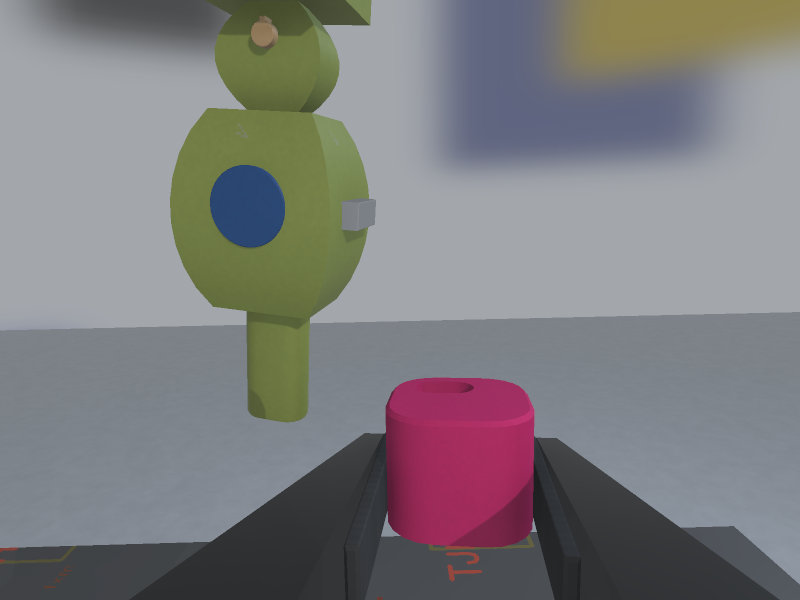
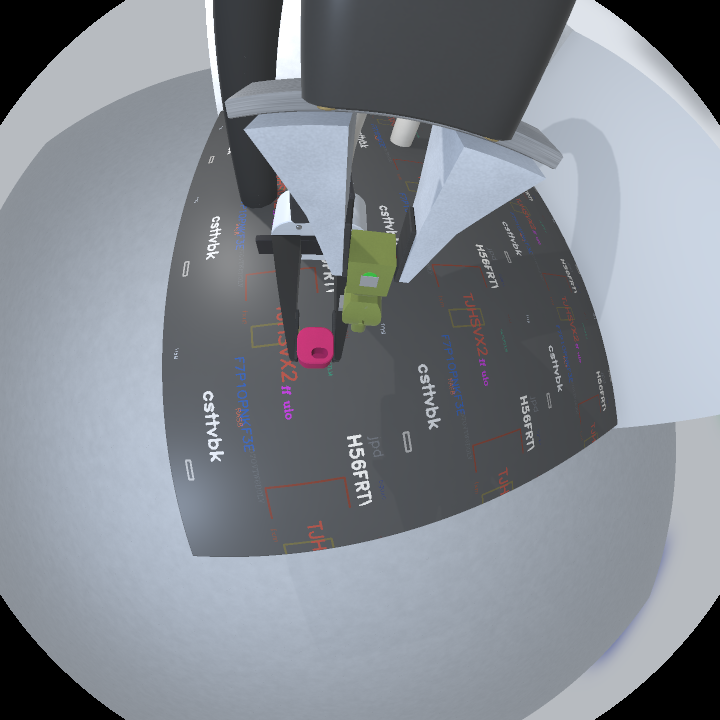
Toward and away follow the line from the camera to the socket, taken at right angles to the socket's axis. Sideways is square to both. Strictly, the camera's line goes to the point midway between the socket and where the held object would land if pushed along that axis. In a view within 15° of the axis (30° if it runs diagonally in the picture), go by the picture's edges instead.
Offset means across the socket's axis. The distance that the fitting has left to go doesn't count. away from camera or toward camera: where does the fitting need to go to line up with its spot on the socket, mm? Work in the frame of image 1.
away from camera, 12.8 mm
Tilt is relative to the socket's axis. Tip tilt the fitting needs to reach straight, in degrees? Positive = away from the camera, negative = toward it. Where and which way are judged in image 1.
-8.0°
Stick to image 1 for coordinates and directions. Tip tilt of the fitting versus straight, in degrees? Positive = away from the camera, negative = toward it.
+8.0°
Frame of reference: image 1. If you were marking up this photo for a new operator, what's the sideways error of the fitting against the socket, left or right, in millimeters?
Left, 29.5 mm
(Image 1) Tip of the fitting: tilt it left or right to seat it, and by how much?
Right by 4.1°
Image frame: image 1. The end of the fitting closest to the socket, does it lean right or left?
It leans left.
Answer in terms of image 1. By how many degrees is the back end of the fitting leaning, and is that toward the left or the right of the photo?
4.1°, toward the right.
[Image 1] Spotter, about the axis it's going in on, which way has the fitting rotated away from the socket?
Clockwise
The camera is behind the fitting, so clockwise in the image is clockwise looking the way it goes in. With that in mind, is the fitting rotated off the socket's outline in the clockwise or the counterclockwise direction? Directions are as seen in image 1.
It's rotated off in the clockwise direction.
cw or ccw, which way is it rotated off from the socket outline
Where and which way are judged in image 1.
cw
